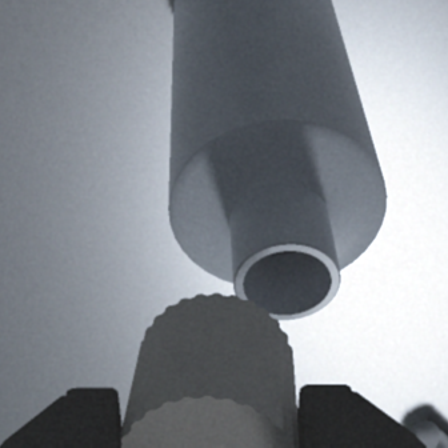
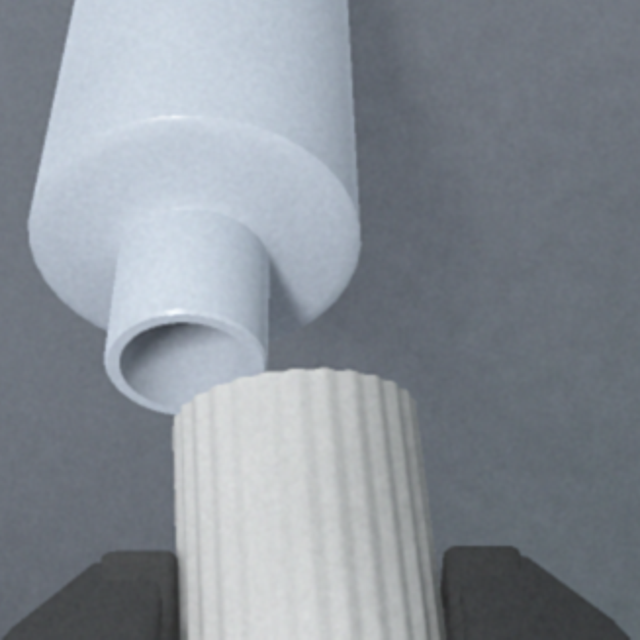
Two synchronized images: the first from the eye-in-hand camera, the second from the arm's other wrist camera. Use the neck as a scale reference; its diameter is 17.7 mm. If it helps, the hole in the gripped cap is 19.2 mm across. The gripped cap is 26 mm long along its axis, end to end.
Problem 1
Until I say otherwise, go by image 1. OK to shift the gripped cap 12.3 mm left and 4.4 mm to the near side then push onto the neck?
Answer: Not yet. That move goes the wrong way. Tilt the gripped cap's tail end 2.8 degrees right and 15.7 degrees to the far side, pivoting on its leading end. Shift the gripped cap 12.3 mm right and 4.4 mm to the near side. Then push it straight on.
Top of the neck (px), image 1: (287, 283)
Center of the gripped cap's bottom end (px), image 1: (216, 361)
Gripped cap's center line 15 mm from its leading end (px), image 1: (211, 422)
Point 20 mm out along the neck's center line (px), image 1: (299, 381)
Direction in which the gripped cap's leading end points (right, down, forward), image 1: [0.06, -0.32, 0.94]
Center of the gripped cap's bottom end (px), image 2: (295, 419)
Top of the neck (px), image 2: (185, 366)
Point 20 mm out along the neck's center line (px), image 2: (173, 527)
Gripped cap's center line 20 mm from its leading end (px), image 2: (311, 626)
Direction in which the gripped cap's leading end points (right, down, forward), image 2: [-0.07, -0.84, 0.54]
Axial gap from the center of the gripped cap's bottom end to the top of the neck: 11.3 mm
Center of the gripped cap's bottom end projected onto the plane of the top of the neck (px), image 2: (294, 332)
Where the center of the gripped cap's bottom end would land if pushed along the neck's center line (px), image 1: (214, 308)

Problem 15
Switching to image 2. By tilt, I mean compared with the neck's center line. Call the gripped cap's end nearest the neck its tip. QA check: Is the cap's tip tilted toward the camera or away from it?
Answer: The tip is tilted 15.2° toward the camera.

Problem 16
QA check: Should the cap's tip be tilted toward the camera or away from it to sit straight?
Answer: The tip should be tilted 15.2° away from the camera.
